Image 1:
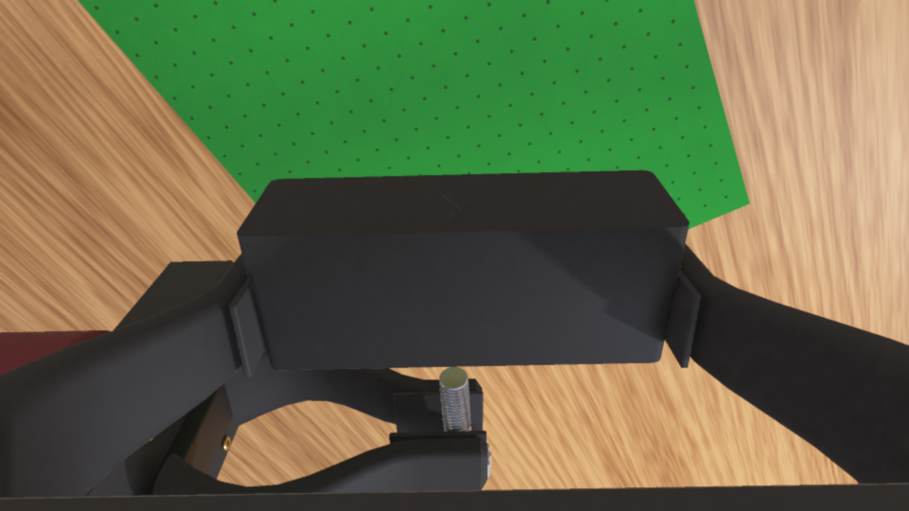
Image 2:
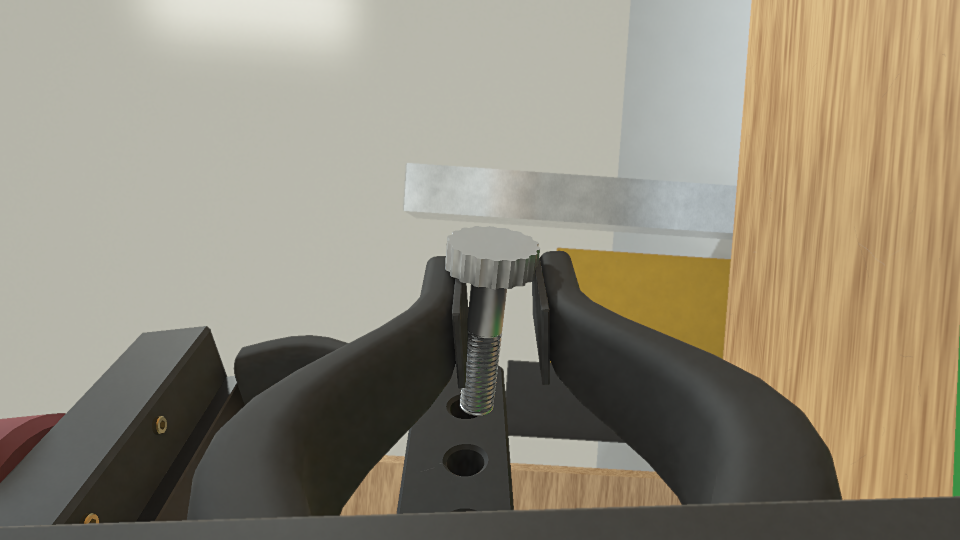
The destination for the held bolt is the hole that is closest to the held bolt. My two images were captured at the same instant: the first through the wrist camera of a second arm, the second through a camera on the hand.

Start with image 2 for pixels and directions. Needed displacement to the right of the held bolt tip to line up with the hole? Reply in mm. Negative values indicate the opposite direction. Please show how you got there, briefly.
Leading end at [476, 406], hole at [465, 459]
Gap along the axis ≈ 19.9 mm
Pushed straight in, it lands at [477, 471]
Its miss has a component of 11.9 px to the right
Scale that way ≈ 4.02 px/mm
Offset = 11.9 / 4.02 = 3.0 mm
Answer: -3.0
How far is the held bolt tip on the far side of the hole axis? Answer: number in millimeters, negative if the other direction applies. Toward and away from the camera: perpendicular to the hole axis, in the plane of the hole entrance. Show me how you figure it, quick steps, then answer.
Image 2: leading end at [476, 406], hole at [465, 459]
Image 1: leading end at [453, 377], hole at [468, 324]
Let g be the gap along the axis, d the offset away from image 2's camera, and s the offset to the right in image 2
s ≈ 3.0 mm
In image 2 it looks 11.8 mm out along the axis: 0.73 g + 0.68 d - 0.01 s = 11.8
In image 1 it looks -4.2 mm across the axis (right is positive): 1.0 d + 0.01 s = -4.2
Solving: g = 20.1 mm, d = -4.2 mm
Answer: -4.2
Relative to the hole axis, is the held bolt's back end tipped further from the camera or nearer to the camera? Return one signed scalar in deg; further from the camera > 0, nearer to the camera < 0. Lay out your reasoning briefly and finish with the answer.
If it were straight, the held bolt would be seen about 52° from end-on
It's seen about 53° from end-on
Its back end leans 53 - 52 = 1° further from the camera, so its leading end points nearer to the camera
Answer: +1
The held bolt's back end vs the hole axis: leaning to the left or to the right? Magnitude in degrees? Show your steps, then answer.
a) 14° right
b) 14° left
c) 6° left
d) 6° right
Leading end at [476, 406]
30 mm back along its center line: [488, 289]
If it were straight, that would be at [474, 291]
The difference has a component of 14.1 px to the right
At about 4.74 px/mm, that's 14.1 / 4.74 = 3.0 mm
Its back end leans asin(3.0 / 30) = 6° that way, so its leading end points to the left
Answer: d
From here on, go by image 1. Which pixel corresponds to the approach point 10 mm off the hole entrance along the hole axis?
[468, 356]
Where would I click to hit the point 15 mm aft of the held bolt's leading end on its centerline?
[456, 412]
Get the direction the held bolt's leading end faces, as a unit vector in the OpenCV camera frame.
[-0.05, -0.80, -0.60]
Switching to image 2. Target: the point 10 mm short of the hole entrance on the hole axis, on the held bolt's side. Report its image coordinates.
[464, 428]
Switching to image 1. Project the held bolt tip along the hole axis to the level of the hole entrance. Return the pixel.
[451, 317]
